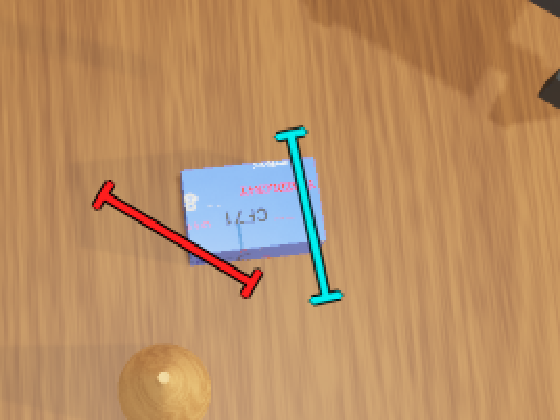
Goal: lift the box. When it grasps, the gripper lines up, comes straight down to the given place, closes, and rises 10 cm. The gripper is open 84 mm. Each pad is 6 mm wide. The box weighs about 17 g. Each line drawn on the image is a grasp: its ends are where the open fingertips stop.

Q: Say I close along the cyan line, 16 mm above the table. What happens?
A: It's held firmly, and lifts cleanly.
